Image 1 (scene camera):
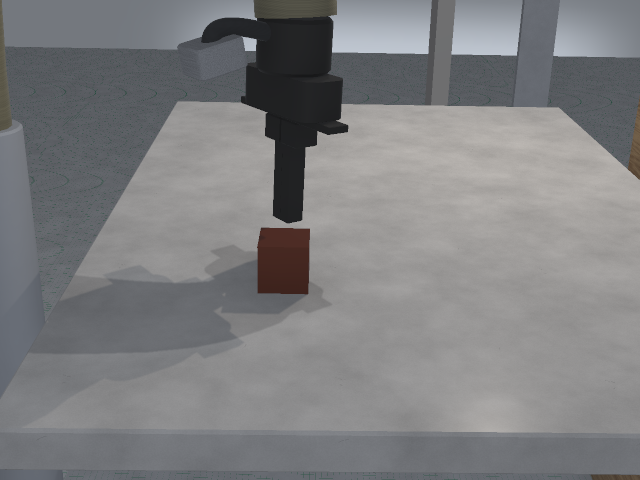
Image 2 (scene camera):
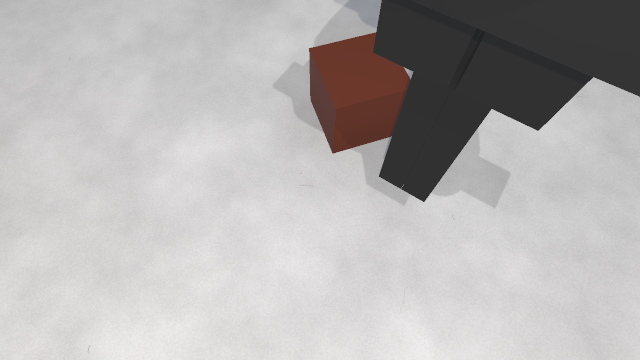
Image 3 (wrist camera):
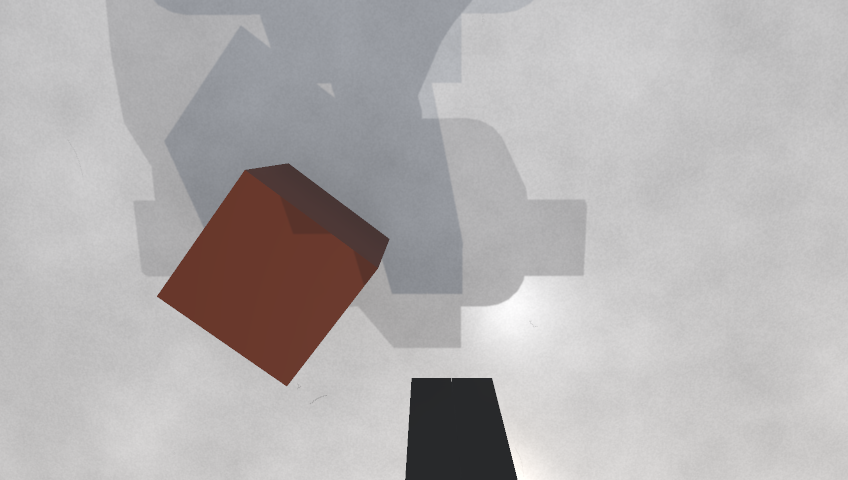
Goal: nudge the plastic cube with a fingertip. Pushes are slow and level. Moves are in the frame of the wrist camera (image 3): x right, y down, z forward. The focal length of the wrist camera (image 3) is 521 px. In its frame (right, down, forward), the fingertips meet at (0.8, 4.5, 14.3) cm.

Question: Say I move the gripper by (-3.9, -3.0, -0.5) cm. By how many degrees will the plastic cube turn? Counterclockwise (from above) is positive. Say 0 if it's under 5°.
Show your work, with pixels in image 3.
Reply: The push goes from (451, 402) to (304, 296).
In image 3, it goes mostly left.
The center of mass is at (287, 264). Projected to the push's height, it's at (274, 275).
The push's line passes through the center of mass.
Pushing left, through the center of mass, slides it with almost no turn.
Answer: 0
